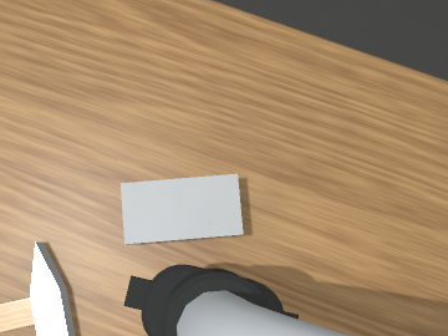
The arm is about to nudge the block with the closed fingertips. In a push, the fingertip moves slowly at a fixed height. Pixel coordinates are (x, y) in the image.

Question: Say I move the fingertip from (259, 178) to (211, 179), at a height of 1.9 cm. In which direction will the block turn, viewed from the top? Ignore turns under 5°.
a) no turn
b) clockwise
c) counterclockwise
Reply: c
